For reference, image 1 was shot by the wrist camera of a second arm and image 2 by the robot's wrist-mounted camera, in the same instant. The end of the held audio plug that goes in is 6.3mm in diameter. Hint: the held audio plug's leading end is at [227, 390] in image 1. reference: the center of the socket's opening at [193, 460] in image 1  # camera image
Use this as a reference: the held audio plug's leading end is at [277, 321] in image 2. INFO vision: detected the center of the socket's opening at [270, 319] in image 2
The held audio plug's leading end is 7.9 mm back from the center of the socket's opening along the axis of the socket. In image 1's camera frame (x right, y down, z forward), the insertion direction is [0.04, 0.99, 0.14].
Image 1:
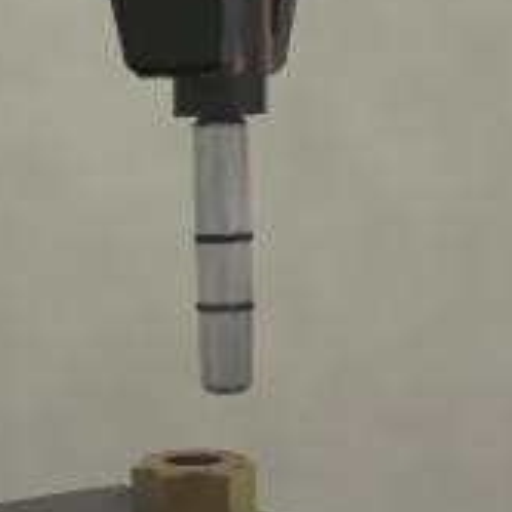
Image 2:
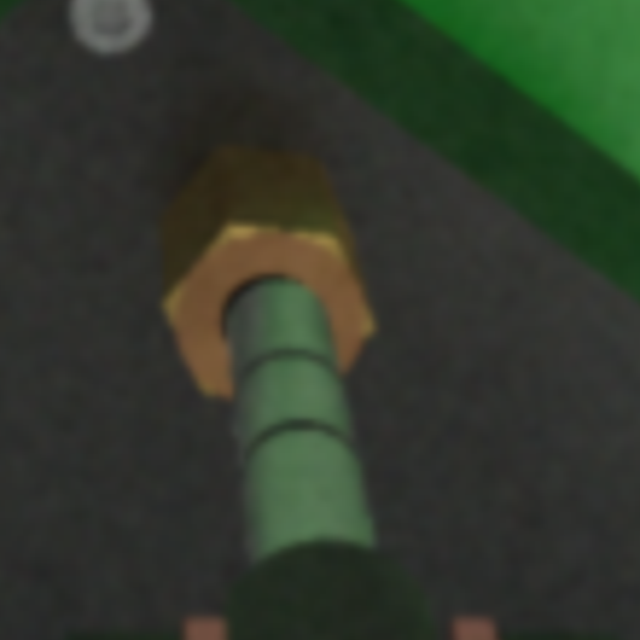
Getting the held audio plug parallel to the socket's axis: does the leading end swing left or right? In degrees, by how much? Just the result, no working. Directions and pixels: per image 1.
0°
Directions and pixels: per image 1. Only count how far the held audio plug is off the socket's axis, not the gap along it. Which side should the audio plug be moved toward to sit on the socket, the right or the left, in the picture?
left
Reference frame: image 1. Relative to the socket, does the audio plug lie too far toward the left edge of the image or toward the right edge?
It lies too far toward the right edge.
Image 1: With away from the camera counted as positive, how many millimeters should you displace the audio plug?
1.1 mm
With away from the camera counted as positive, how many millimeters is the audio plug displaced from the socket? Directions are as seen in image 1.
-1.1 mm
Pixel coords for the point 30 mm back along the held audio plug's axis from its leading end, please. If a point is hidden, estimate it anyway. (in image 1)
[220, 115]
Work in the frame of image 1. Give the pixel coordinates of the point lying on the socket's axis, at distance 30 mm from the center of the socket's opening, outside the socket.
[185, 190]
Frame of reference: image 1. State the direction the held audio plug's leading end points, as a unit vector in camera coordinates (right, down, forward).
[0.04, 0.99, 0.14]
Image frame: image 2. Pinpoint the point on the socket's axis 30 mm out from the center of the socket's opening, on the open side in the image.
[312, 607]
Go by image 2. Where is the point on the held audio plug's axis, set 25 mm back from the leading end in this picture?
[315, 570]
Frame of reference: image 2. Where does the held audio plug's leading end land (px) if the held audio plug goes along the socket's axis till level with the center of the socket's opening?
[268, 261]
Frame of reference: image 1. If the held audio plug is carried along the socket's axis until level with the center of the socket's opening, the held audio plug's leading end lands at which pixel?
[229, 461]
